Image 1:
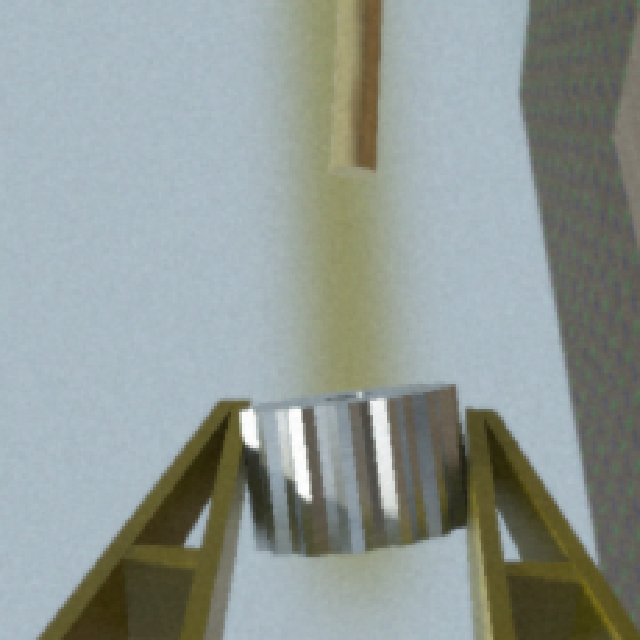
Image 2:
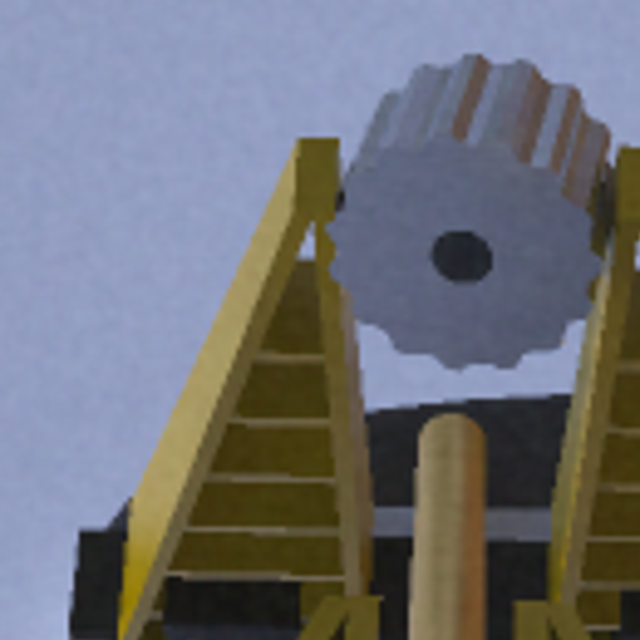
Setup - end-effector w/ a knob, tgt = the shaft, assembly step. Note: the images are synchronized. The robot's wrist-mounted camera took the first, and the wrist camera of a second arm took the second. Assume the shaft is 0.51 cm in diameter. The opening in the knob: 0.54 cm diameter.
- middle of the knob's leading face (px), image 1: [347, 396]
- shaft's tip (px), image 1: [353, 172]
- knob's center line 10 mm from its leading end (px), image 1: [358, 488]
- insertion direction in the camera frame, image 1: [0.04, -0.98, 0.19]
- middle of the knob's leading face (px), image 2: [462, 257]
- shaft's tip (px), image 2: [452, 442]
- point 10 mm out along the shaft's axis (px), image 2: [453, 379]
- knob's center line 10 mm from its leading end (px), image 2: [481, 197]
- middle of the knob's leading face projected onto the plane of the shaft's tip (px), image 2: [459, 395]
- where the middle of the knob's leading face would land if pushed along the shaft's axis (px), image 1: [356, 181]
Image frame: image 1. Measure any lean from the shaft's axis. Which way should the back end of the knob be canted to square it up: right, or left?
It should be canted left.
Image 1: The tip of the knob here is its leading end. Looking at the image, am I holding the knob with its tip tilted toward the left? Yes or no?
Yes
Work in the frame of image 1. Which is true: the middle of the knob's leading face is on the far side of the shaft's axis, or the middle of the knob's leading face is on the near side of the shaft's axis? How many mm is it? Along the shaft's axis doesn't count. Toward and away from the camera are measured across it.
4.1 mm to the far side
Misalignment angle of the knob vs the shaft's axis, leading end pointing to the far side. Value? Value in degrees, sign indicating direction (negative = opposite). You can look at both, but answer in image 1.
-7.5
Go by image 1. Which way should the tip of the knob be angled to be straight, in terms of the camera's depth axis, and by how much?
Away from the camera, 7.5°
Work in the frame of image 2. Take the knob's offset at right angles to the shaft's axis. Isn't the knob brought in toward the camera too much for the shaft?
Yes
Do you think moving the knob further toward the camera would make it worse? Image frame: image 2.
Yes
